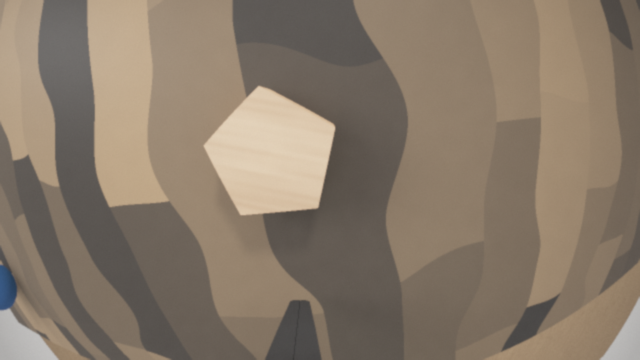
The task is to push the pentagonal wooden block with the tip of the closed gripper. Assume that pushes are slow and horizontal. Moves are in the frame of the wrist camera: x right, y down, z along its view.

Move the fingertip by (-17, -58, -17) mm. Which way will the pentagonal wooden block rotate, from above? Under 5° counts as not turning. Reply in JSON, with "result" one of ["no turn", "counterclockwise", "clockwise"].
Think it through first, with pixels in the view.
The push goes from (300, 304) to (248, 175).
In the view, it goes mostly up.
The center of mass is at (273, 153).
The push's line passes left of the center of mass.
Pushing up, left of the center of mass, turns it clockwise.
Answer: {"result": "clockwise"}

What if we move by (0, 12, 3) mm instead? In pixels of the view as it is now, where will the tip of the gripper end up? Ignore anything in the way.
(301, 323)
